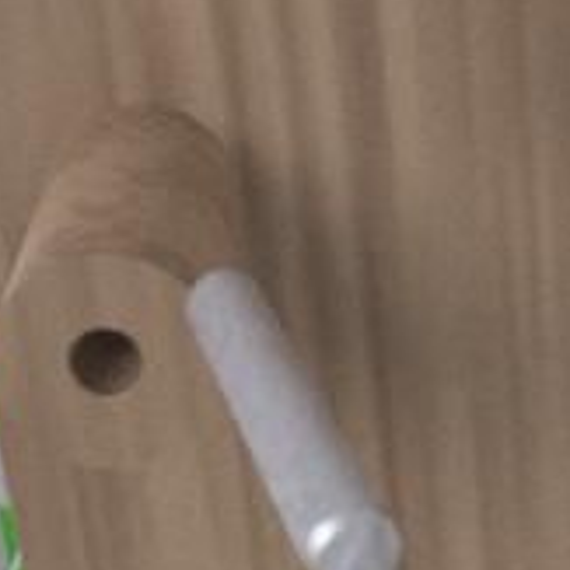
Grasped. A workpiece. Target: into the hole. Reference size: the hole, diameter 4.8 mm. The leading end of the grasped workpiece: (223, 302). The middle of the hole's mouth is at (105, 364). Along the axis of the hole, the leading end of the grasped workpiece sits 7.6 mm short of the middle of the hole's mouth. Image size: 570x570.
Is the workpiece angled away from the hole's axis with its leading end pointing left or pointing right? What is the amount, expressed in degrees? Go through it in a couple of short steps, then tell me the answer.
Leading end at (223, 302)
30 mm back along its center line: (349, 545)
If it were straight, that would be at (196, 568)
The difference has a component of 147.4 px right
At about 22.07 px/mm, that's 147.4 / 22.07 = 6.7 mm
Its back end leans asin(6.7 / 30) = 13° that way, so its leading end points left
Answer: 13° left
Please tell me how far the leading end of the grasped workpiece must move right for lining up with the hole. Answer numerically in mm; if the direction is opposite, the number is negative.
-6.5
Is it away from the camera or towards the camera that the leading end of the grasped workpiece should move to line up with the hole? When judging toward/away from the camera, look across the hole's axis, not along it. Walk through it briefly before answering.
Leading end at (223, 302), hole at (105, 364)
Gap along the axis ≈ 7.6 mm
Pushed straight in, it lands at (228, 253)
Its miss has a component of 129.6 px towards the camera
Scale that way ≈ 14.27 px/mm
Offset = 129.6 / 14.27 = 9.1 mm
Answer: Away
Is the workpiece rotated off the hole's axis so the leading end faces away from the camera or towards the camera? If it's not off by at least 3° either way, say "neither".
Away
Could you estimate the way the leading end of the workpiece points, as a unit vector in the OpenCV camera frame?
[-0.26, -0.34, 0.90]
